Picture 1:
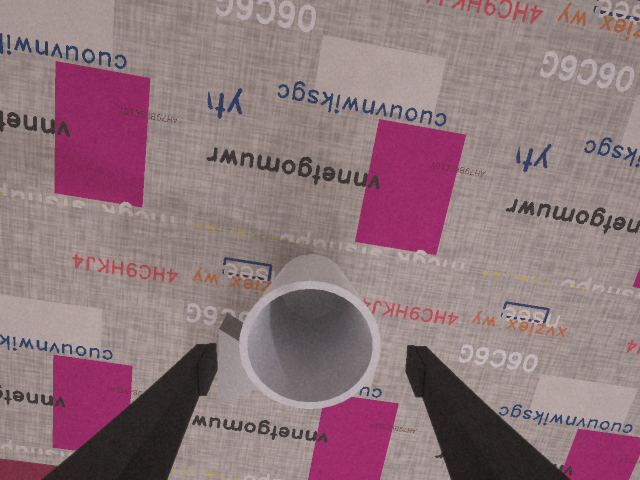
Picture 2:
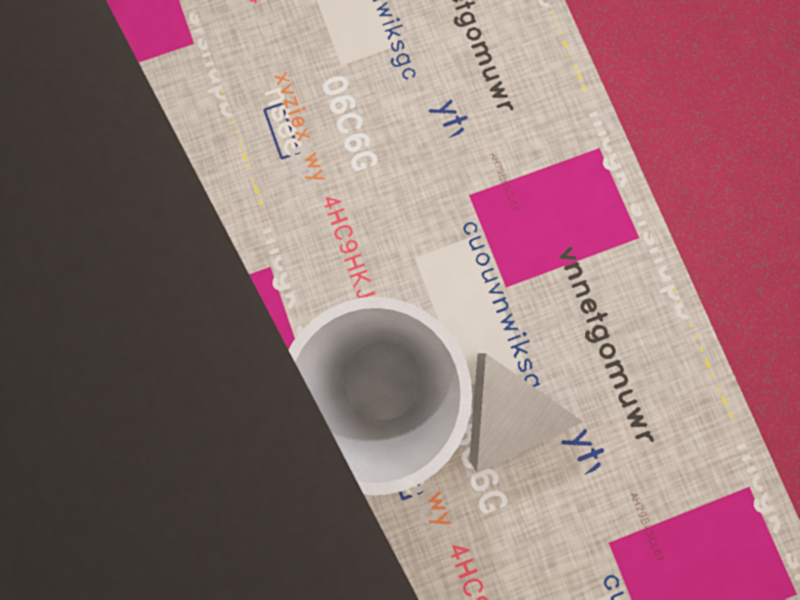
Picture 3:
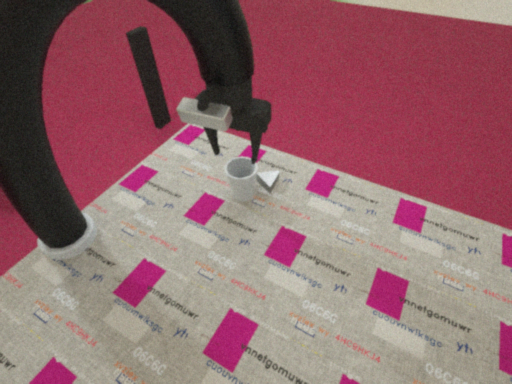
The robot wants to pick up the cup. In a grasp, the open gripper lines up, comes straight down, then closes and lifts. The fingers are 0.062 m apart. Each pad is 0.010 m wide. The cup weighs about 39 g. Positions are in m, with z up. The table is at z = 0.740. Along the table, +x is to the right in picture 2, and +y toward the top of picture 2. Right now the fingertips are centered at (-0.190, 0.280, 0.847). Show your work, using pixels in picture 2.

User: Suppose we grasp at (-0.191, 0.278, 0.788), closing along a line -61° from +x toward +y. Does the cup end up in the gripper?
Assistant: Open fingertips: (293, 338) and (374, 491)
Their height above the table: 0.048 m
Way in: clear.
The fingers overlap it by 0.023 m from their tips.
Width at the pads: 0.050 m
Once gripped, the pads press on it about 5° from head-on.
Weight: about 39 g
Center of mass: (379, 385), 0.019 m horizontally from the middle of where it's gripped
The pads can hold that.
Answer: Yes
